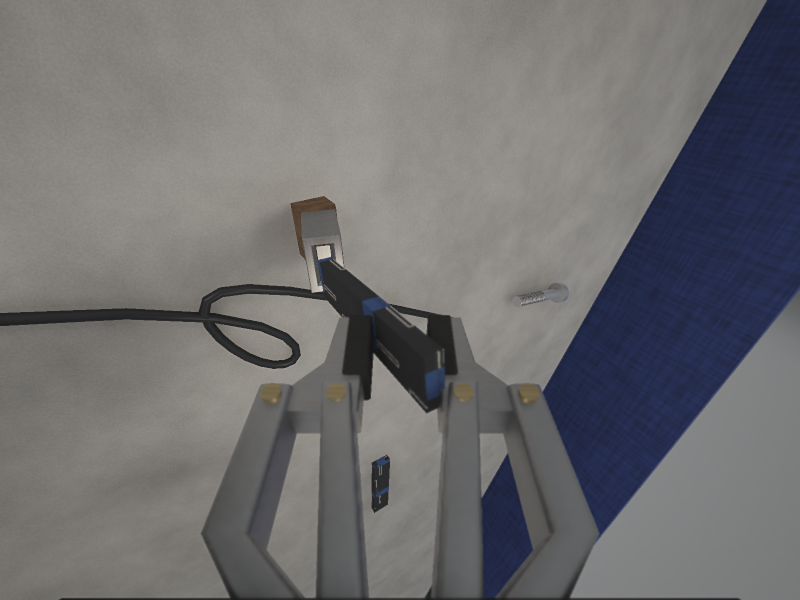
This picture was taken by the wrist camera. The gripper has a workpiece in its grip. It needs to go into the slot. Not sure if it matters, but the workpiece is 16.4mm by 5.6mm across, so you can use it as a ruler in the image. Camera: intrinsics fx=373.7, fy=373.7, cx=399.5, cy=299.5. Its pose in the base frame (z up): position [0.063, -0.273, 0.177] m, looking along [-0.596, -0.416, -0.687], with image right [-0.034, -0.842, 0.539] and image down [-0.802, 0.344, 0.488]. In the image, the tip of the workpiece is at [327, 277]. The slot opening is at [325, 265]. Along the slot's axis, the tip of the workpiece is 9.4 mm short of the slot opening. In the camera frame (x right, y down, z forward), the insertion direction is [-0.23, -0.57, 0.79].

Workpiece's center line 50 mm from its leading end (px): [379, 327]
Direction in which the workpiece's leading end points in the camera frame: [-0.47, -0.36, 0.81]
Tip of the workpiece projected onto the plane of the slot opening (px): [325, 265]
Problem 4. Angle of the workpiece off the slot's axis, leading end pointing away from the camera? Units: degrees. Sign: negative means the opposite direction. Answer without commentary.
11
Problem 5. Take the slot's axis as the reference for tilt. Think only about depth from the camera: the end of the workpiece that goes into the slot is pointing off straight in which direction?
Away from the camera
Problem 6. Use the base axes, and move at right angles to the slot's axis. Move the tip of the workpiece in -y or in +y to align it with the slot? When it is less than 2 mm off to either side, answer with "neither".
neither
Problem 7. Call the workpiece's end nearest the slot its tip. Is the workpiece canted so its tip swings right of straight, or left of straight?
Left
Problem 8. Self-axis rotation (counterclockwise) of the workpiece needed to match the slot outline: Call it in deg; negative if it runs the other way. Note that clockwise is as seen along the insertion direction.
-1
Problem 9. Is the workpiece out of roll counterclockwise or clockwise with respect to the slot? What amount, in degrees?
Counterclockwise, 1°
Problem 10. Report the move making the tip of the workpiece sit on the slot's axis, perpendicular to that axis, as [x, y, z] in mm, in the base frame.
[0.1, 0.0, 0.0]
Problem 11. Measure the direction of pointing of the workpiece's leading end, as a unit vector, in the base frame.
[-0.18, -0.06, -0.98]
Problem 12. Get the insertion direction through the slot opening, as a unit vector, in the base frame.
[-0.01, -0.33, -0.94]
